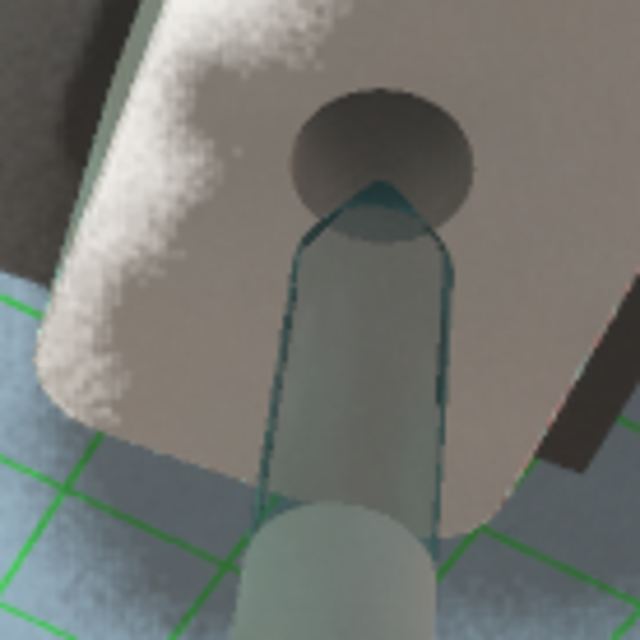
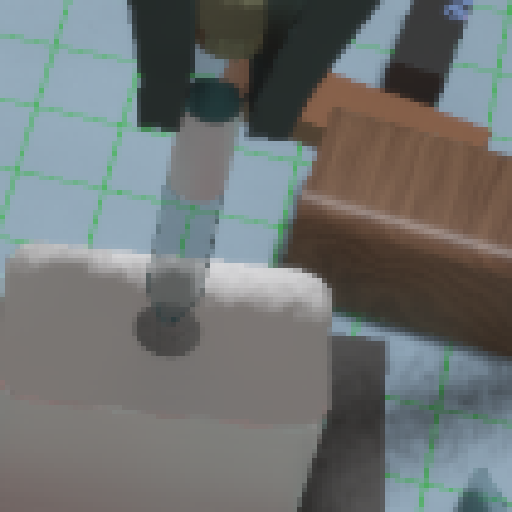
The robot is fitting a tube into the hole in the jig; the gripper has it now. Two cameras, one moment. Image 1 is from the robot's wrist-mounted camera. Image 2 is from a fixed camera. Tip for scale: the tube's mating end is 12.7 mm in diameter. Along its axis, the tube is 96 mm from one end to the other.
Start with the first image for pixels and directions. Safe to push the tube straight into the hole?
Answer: Yes. It's lined up and straight, so push it straight in.
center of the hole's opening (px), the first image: (381, 167)
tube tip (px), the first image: (380, 196)
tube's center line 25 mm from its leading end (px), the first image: (361, 375)
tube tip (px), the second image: (167, 320)
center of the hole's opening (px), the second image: (167, 330)
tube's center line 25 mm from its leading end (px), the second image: (182, 248)
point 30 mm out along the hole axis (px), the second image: (185, 244)
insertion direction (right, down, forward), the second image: [0.01, 0.57, 0.82]
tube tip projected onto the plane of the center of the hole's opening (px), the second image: (165, 331)
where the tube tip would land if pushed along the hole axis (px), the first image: (383, 172)

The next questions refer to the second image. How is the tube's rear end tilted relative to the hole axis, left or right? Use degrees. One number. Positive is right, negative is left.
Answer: 0
